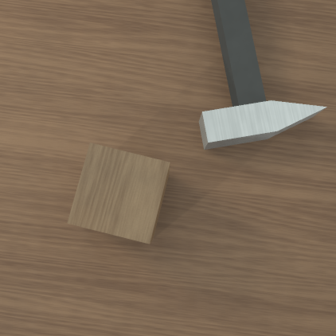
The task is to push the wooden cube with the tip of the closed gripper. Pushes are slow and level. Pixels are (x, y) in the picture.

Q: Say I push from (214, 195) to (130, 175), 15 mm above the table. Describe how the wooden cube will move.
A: It slides, and turns counterclockwise by about 55° (seen from above).
